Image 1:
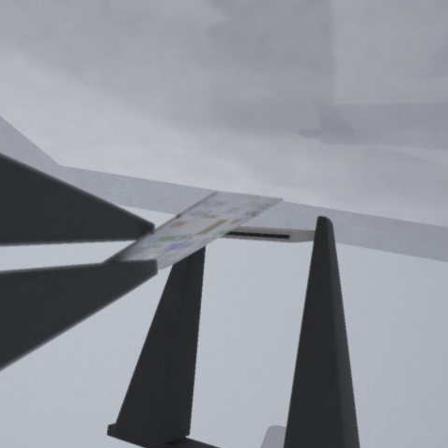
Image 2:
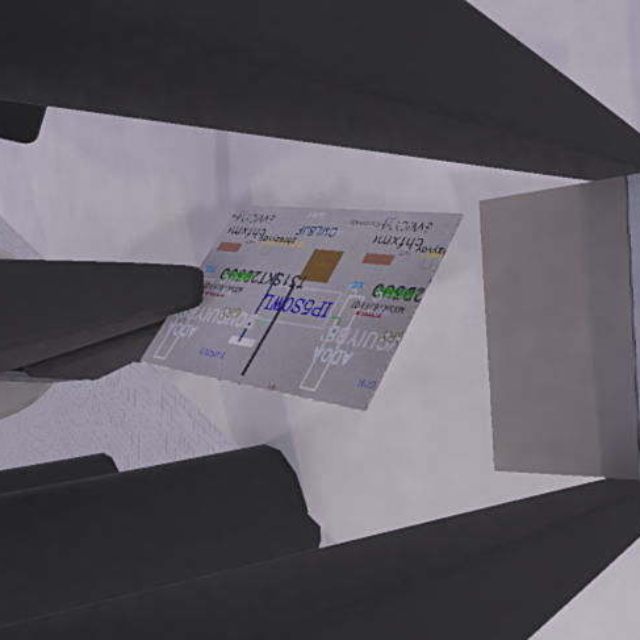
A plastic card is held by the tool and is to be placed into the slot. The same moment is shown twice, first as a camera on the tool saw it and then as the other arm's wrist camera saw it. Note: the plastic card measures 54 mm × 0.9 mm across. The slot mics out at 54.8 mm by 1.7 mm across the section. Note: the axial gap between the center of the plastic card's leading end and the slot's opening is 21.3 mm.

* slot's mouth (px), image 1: (226, 233)
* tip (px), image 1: (221, 234)
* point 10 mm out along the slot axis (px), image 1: (216, 233)
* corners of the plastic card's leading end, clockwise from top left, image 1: (168, 264), (279, 200), (280, 202), (169, 266)
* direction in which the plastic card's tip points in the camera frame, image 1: [0.48, -0.08, 0.88]
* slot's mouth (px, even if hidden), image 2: (492, 336)
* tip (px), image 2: (416, 307)
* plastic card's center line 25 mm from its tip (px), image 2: (341, 298)
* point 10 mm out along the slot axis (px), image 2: (456, 338)
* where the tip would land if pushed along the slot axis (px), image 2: (490, 301)
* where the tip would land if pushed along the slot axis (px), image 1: (242, 234)

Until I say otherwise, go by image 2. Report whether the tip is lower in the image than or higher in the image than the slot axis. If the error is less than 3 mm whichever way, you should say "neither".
higher

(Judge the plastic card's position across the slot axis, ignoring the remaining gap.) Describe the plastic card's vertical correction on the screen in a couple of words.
Move it down

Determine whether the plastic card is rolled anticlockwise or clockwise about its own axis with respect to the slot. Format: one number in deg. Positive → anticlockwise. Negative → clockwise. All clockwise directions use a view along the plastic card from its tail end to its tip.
33

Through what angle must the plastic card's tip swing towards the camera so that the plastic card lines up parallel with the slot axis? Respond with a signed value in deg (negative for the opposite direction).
0

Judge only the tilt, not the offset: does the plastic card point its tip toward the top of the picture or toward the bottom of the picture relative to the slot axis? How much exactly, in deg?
9° down

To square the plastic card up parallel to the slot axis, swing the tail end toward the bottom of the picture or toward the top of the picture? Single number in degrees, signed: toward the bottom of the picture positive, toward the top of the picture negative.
9

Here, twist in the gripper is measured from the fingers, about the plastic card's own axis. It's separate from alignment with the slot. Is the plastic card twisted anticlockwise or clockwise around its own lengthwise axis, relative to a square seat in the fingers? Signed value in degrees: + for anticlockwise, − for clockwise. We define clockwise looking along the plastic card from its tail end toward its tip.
26

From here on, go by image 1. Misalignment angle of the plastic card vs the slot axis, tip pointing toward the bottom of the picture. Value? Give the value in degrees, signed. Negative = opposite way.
-1

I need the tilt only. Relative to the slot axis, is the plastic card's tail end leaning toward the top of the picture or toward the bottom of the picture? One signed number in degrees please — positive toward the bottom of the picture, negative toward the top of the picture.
1
